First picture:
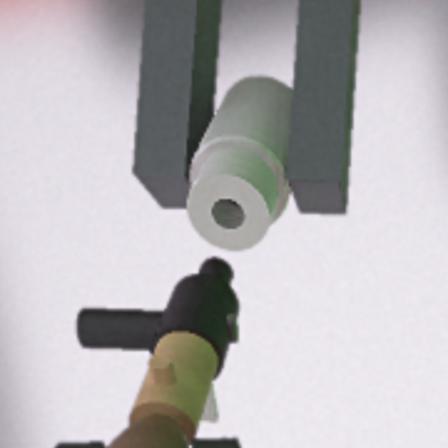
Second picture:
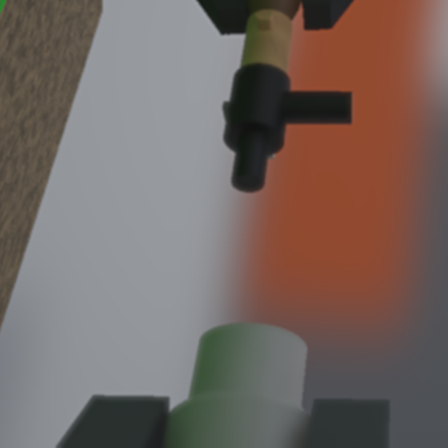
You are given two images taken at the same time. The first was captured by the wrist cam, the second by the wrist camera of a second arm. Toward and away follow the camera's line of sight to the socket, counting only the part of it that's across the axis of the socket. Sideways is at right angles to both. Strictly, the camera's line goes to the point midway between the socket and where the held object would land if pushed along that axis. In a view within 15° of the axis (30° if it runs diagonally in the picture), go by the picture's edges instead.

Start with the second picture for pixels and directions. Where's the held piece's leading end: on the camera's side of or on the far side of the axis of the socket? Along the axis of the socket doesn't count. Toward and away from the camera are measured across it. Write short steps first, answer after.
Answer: The second picture: tip at (247, 183), socket at (253, 346)
The first picture: tip at (217, 271), socket at (228, 214)
Let g be the gap along the axis, d the offset away from the second picture's camera, and s the offset to the right in the second picture
s ≈ -3.4 mm
In the second picture it looks 17.8 mm out along the axis: 0.92 g - 0.4 d - 0.01 s = 17.8
In the first picture it looks 6.2 mm out along the axis: 0.53 g + 0.68 d + 0.51 s = 6.2
Solving: g = 18.2 mm, d = -2.5 mm
Answer: camera's side

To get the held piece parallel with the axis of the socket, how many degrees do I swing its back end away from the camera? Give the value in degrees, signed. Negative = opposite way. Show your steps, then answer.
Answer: Tip at (247, 183)
20 mm back along its center line: (265, 57)
If it were straight, that would be at (269, 59)
The difference has a component of 1.9 px towards the camera
At about 5.09 px/mm, that's 1.9 / 5.09 = 0.4 mm
Its back end leans asin(0.4 / 20) = 1° that way, so its tip points away from the camera
Answer: +1
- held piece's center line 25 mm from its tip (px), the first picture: (164, 421)
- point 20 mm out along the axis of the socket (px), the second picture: (276, 187)
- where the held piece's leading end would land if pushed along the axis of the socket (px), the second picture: (221, 332)
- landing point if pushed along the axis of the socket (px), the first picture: (247, 191)
